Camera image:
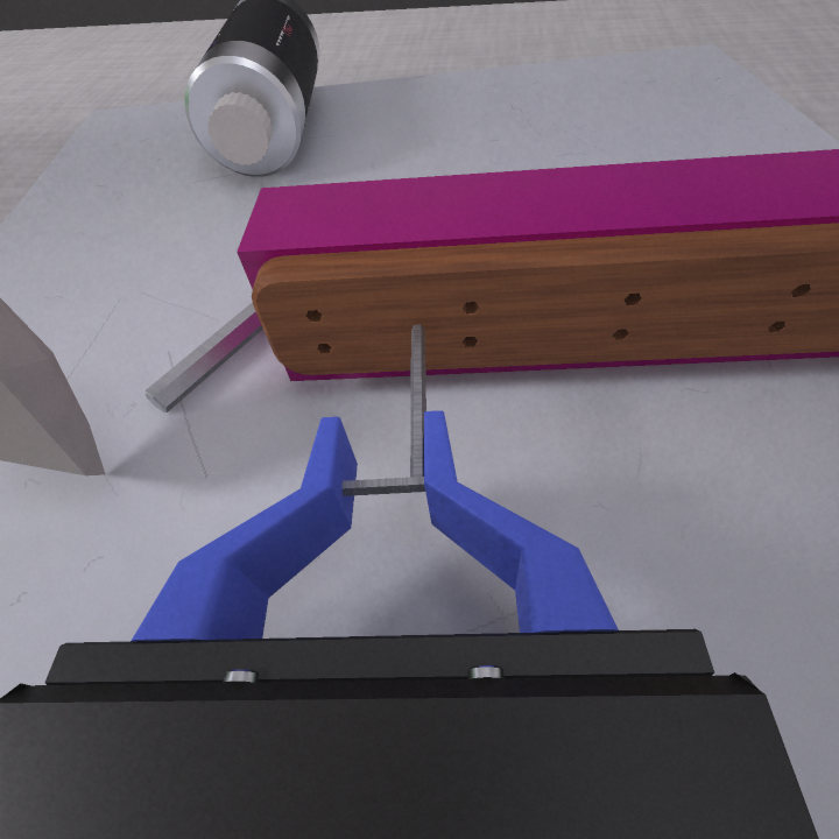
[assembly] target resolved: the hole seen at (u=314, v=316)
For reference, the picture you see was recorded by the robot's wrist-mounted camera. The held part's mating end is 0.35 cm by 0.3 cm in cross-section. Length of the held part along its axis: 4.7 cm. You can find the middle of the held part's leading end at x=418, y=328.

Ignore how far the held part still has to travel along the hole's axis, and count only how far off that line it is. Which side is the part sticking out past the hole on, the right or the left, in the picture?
right
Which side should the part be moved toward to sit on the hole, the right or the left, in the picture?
left
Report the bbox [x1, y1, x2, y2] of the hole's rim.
[306, 310, 322, 322]
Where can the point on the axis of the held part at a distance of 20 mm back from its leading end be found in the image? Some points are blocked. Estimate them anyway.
x=418, y=388
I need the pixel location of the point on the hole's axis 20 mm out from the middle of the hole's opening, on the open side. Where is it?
x=302, y=376
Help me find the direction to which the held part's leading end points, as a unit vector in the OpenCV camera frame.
[-0.01, -0.80, 0.60]
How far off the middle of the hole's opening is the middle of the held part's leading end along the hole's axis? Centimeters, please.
0.14 cm
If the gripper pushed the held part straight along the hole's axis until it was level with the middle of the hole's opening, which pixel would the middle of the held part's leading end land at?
x=418, y=324
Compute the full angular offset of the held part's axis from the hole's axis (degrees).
1
